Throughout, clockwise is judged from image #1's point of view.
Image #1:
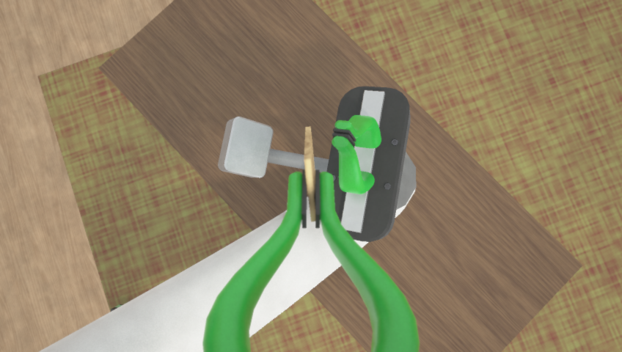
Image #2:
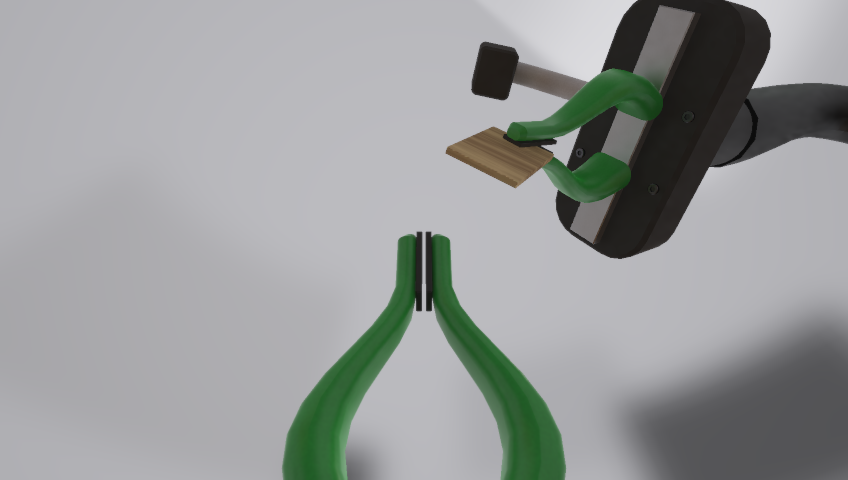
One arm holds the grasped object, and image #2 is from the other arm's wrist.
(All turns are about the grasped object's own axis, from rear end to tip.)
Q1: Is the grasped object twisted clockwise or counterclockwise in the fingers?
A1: counterclockwise

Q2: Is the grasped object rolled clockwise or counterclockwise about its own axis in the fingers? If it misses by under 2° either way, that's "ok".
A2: counterclockwise

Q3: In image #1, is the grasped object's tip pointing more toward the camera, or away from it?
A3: away

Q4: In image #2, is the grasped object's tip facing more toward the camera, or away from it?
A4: toward
